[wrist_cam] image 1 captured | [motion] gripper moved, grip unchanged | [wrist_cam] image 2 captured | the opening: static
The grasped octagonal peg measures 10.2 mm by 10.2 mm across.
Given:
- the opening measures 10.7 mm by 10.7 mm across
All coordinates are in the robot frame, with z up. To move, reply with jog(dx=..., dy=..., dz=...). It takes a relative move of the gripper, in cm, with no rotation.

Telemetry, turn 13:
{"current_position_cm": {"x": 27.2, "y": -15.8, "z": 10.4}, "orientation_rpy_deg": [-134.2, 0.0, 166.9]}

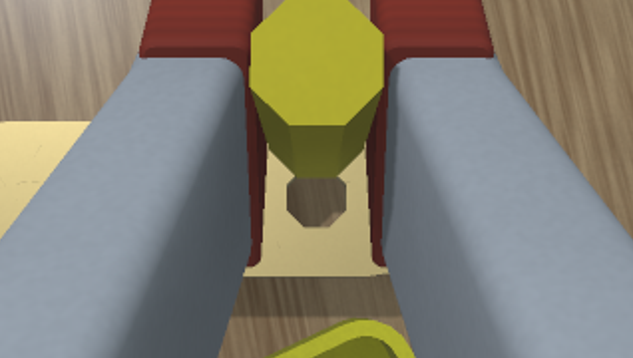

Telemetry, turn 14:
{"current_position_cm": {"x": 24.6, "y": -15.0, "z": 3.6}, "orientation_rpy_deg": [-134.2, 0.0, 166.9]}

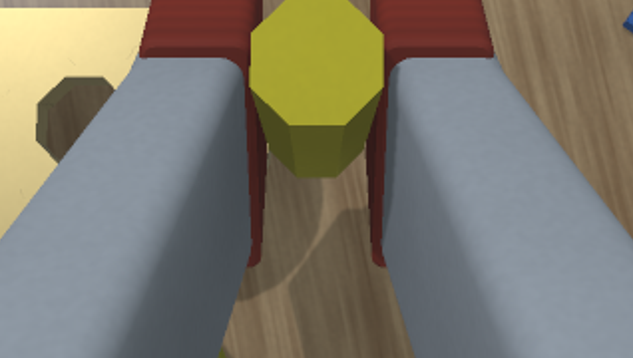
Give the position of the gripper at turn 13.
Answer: {"x": 27.2, "y": -15.8, "z": 10.4}
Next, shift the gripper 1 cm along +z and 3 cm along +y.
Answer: jog(dx=0.0, dy=3.0, dz=1.0)
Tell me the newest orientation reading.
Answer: [-134.2, 0.0, 166.9]
